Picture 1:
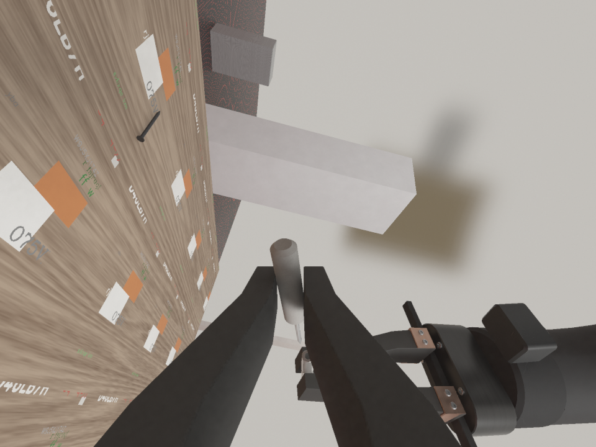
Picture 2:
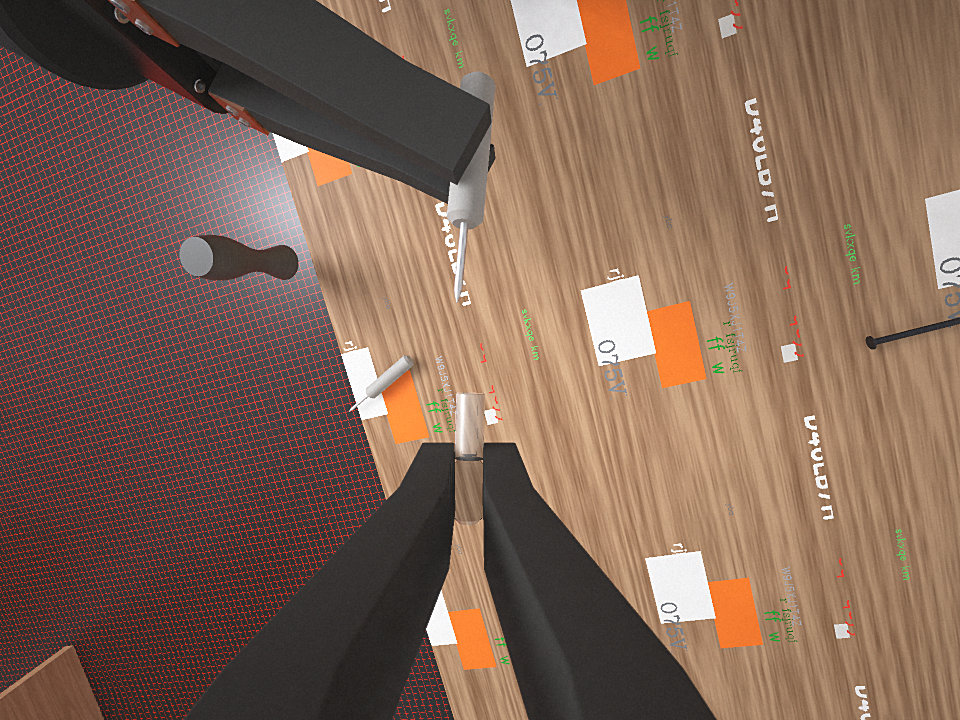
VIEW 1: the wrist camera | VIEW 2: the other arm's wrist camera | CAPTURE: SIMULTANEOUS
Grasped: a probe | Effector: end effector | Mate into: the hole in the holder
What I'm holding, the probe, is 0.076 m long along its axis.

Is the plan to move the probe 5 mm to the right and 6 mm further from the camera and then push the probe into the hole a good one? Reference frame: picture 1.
No. Tilt the probe's back end 6° to the right and 3° nearer to the camera, pivoting on its leading end. Then make that move, and slide it straight in.
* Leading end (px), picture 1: (300, 343)
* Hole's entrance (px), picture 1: (308, 355)
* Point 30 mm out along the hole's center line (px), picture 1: (309, 332)
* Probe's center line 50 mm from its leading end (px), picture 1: (290, 285)
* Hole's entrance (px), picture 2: (470, 392)
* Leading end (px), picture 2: (456, 302)
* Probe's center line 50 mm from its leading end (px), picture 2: (471, 152)
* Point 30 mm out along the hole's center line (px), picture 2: (473, 290)
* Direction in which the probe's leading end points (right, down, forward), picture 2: [-0.09, 0.99, -0.15]
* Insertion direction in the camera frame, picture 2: [-0.02, 1.00, -0.05]
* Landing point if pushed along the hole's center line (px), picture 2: (454, 392)
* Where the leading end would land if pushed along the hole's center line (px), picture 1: (299, 364)
